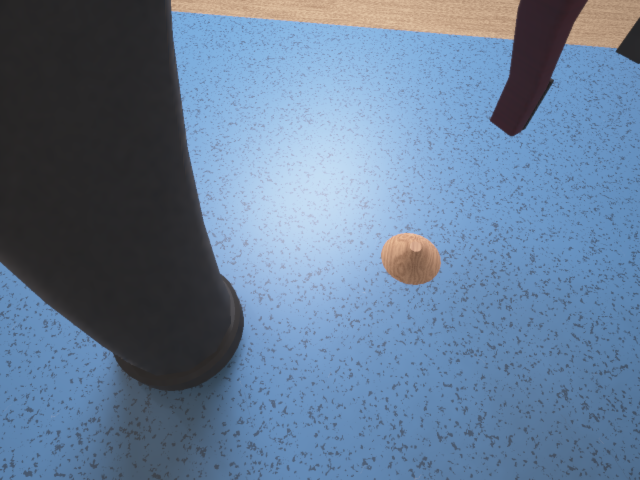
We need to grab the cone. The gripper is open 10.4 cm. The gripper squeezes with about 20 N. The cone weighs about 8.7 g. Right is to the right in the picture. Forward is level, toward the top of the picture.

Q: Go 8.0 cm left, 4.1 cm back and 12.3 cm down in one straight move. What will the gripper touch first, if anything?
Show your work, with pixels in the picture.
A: Path of the gripper's tip: (573, 87) to (404, 253)
Height above the table: 13.6 cm to 1.3 cm
Nothing is in the way.
Answer: Nothing
